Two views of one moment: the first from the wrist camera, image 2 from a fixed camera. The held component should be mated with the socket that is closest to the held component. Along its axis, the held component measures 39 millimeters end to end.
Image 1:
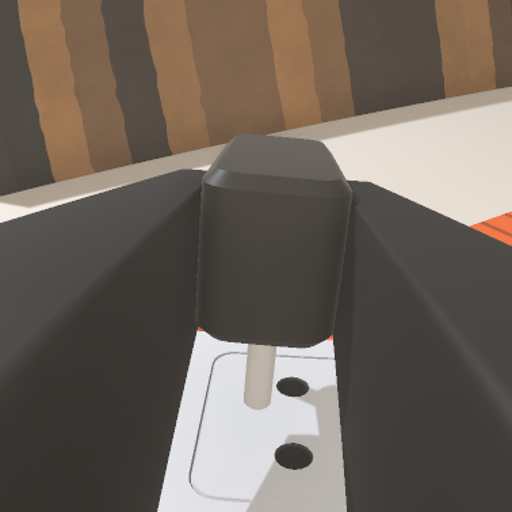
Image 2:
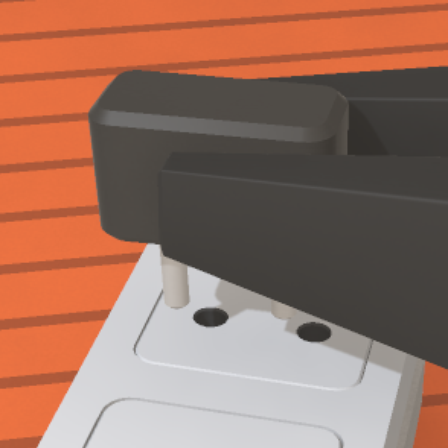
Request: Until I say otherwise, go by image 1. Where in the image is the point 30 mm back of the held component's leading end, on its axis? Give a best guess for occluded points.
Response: (274, 209)
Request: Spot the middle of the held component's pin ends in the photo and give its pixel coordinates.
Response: (259, 371)
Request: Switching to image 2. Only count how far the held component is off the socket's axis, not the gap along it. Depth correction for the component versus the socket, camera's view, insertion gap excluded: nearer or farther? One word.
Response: farther
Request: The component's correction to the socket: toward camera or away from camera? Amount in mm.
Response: Away from camera, 5.5 mm.
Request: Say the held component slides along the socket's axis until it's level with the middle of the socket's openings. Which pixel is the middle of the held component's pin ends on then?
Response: (230, 341)
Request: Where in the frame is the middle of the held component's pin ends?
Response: (230, 309)
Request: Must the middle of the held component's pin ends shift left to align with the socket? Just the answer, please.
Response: No
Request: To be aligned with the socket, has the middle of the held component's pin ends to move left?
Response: No
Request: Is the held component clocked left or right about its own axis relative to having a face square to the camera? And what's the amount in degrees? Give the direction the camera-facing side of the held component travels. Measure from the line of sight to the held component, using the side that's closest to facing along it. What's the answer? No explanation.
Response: Left, 15°
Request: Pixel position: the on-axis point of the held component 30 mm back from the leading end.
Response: (221, 151)
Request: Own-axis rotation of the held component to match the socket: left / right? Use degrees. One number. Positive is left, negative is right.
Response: 0
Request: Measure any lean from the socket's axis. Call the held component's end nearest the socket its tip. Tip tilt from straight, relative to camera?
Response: 2° toward the camera.
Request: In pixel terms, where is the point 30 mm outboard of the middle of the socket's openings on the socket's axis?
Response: (265, 177)
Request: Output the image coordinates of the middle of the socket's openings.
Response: (262, 324)
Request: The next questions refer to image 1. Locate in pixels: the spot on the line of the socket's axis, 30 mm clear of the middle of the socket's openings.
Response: (309, 268)
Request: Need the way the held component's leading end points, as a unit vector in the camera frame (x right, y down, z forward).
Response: [-0.09, 0.97, 0.22]
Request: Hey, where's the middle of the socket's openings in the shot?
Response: (293, 418)
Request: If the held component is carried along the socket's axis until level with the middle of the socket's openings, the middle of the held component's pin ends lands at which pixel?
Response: (257, 401)
